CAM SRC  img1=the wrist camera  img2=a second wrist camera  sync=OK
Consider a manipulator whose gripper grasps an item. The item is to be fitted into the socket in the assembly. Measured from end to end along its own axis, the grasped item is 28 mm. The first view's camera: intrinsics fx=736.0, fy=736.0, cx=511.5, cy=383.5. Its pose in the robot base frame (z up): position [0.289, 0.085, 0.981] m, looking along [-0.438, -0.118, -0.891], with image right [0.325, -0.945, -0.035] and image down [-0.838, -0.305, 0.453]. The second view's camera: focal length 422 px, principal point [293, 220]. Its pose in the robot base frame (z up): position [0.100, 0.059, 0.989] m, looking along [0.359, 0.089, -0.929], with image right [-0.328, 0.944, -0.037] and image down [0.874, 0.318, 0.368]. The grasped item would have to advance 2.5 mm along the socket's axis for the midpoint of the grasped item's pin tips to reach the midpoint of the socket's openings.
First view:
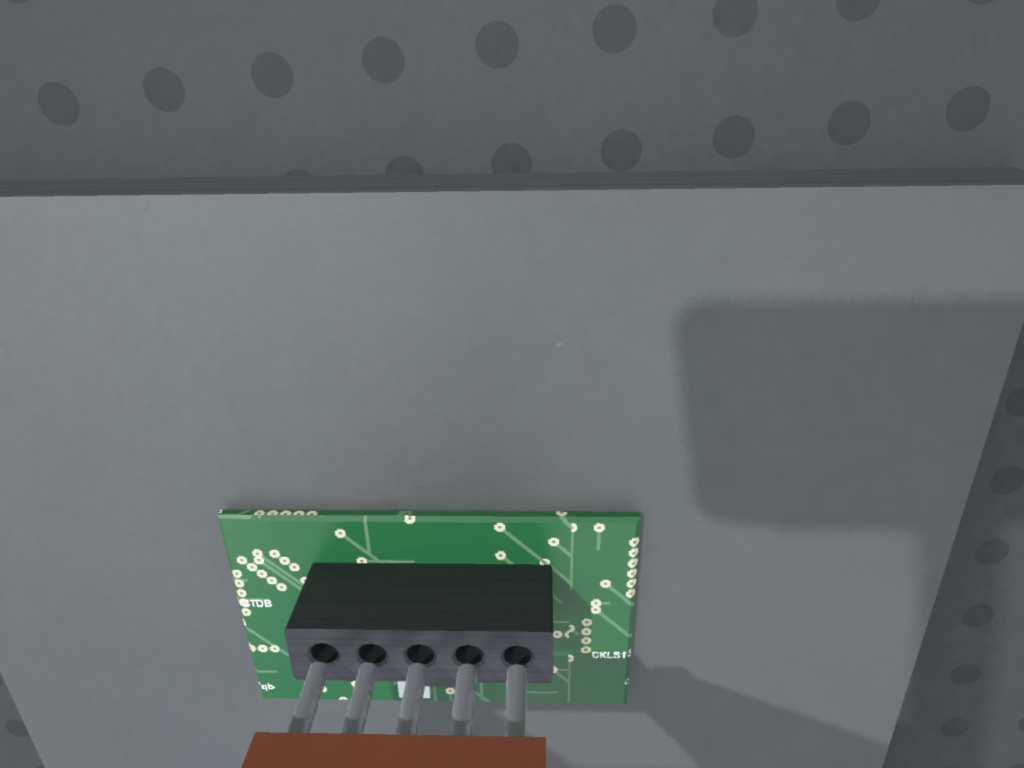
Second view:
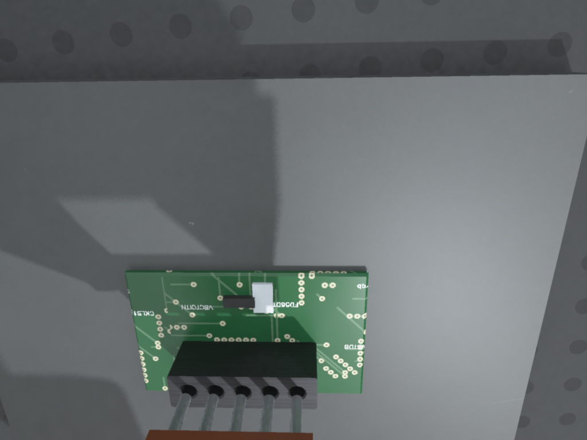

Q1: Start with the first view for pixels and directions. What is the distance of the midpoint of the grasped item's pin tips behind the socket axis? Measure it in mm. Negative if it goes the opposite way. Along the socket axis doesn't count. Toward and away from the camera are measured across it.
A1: +0.3
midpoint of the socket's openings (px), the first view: [420, 656]
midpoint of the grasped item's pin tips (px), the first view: [417, 670]
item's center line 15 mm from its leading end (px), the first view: [402, 753]
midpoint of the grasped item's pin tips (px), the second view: [241, 398]
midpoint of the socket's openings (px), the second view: [242, 392]
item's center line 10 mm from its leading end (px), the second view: [235, 427]
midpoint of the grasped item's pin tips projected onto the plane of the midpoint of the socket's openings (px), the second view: [242, 392]
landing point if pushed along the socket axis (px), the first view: [420, 658]
